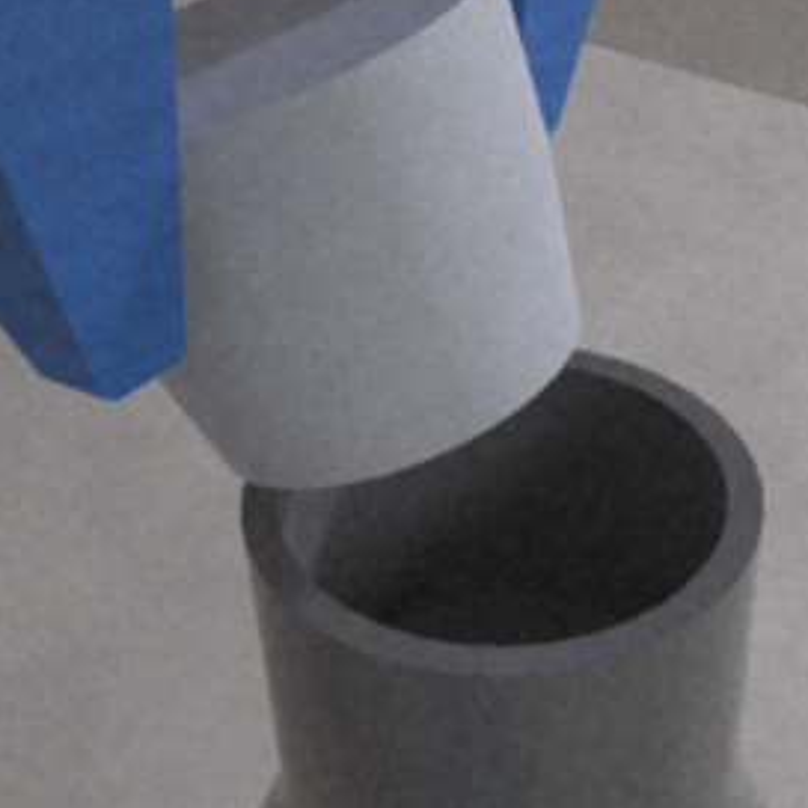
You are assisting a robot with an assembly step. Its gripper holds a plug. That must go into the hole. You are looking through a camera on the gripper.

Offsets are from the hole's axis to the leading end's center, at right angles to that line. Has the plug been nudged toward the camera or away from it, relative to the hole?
Away from it
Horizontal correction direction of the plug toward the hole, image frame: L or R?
R
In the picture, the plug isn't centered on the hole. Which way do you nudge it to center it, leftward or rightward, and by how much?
Rightward, 7.4 mm
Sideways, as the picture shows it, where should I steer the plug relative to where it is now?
Further right
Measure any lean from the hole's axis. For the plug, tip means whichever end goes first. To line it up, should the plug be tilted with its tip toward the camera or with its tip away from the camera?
Tilt it 9° with its tip away from the camera.
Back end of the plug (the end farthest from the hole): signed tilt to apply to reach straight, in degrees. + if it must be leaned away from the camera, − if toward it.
-9°
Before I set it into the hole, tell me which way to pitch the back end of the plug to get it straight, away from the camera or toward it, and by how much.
Toward the camera by 9°
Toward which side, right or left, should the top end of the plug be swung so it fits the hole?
right
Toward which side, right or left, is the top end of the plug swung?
left
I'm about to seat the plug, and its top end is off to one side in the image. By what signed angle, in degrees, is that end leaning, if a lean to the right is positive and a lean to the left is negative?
-19°
